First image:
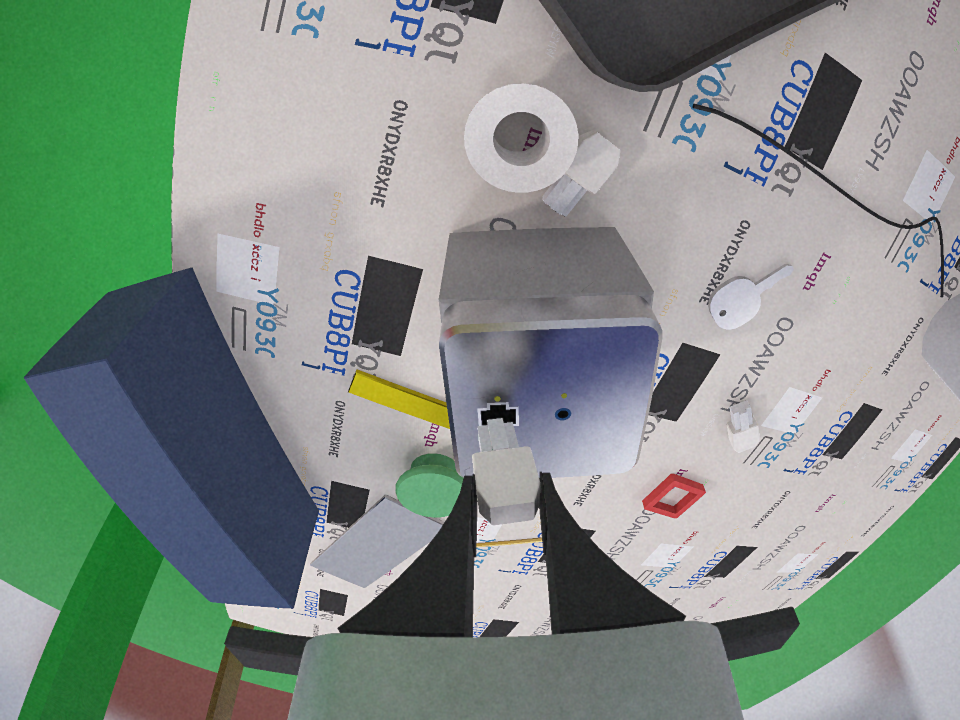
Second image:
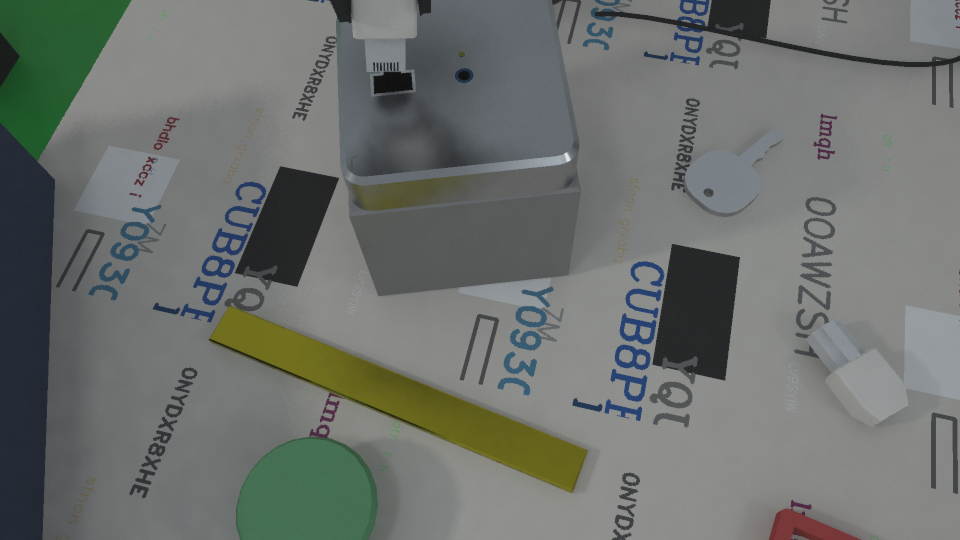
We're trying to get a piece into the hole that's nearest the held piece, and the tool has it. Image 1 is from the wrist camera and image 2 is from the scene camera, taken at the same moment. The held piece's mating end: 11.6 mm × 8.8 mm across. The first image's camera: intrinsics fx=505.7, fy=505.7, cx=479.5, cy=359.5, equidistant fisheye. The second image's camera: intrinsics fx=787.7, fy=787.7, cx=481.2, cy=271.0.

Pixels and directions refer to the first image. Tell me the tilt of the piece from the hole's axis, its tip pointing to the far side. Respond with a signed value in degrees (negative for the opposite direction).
4
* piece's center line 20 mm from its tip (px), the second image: (383, 11)
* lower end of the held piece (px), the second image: (385, 64)
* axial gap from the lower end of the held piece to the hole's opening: 7.8 mm
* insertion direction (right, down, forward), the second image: [0.03, 0.44, 0.90]
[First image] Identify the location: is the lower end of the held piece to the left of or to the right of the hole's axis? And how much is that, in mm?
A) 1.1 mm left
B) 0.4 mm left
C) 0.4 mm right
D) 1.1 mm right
A
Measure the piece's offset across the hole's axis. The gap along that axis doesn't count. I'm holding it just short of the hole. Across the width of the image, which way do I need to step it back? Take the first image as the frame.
To the right.
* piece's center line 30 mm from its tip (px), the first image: (509, 497)
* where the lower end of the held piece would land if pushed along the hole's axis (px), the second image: (389, 81)
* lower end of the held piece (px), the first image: (495, 431)
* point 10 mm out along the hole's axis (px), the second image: (388, 61)
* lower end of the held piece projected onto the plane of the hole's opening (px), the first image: (495, 415)
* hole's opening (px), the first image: (498, 417)
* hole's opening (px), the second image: (392, 83)
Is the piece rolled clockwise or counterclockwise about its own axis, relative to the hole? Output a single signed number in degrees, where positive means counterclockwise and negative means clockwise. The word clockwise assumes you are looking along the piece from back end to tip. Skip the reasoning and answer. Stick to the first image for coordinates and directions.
0
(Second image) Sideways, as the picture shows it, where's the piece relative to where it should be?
Too far left
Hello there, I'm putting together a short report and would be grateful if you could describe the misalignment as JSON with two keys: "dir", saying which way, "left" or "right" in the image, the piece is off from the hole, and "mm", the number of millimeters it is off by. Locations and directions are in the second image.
{"dir": "left", "mm": 1.0}
